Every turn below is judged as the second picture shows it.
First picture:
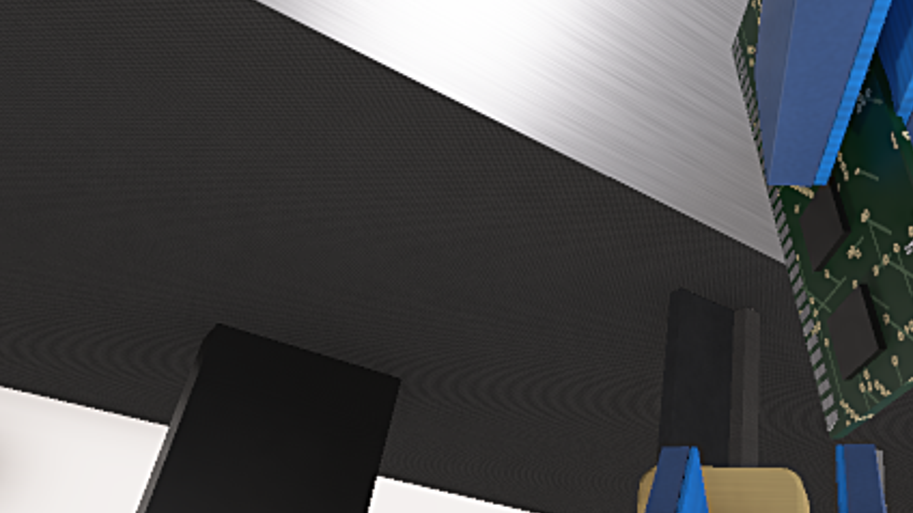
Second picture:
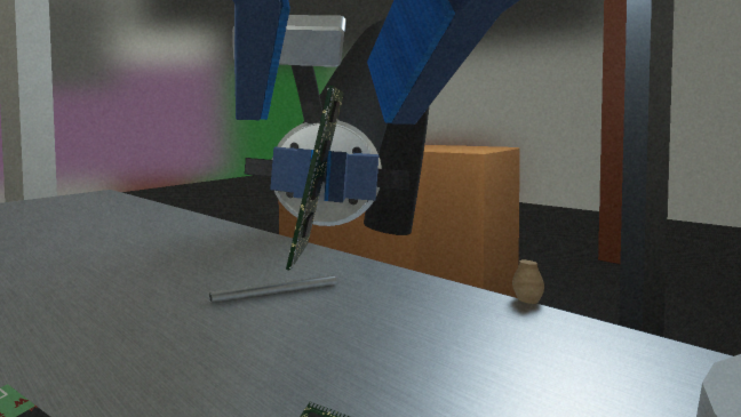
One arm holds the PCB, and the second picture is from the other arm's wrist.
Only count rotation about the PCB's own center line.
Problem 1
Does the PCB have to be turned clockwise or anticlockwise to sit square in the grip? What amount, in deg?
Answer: Anticlockwise, 9°
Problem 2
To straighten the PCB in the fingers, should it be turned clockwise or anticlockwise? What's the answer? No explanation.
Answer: Anticlockwise
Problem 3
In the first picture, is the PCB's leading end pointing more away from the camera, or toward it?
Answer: Away
